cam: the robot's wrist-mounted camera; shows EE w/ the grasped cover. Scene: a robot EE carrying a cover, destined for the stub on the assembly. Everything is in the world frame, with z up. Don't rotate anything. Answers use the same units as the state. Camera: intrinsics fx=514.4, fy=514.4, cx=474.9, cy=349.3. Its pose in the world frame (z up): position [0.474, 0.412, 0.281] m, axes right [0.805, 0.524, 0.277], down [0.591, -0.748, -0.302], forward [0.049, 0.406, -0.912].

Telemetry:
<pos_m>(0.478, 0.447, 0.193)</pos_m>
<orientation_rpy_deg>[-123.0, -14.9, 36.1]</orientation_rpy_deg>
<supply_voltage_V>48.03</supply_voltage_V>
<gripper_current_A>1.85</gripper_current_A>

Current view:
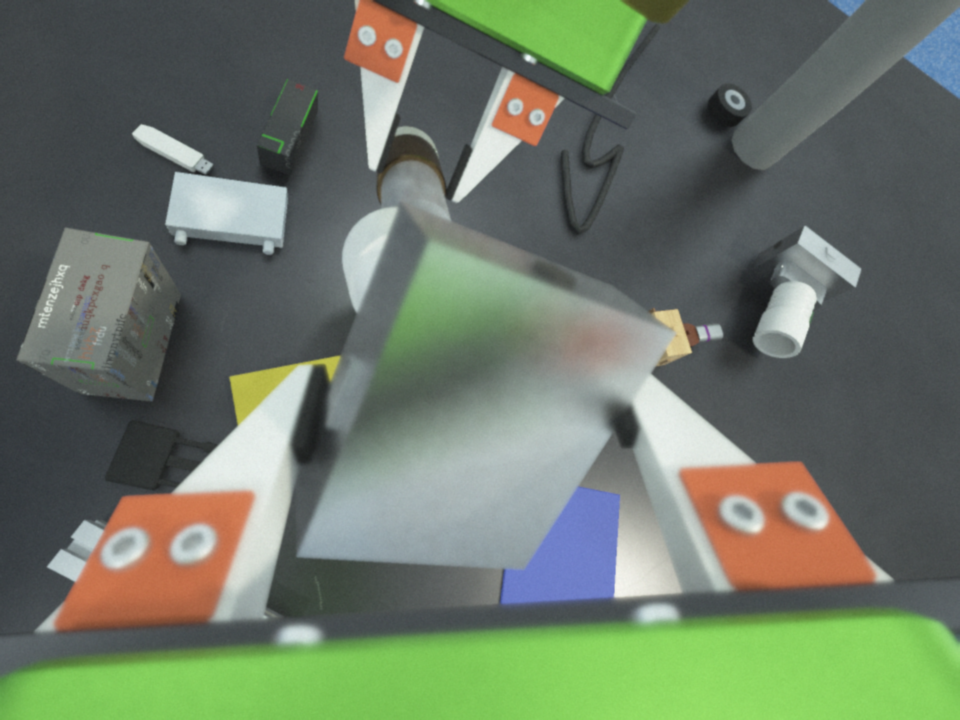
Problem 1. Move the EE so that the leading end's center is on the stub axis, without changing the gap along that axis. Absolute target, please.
(0.482, 0.453, 0.197)
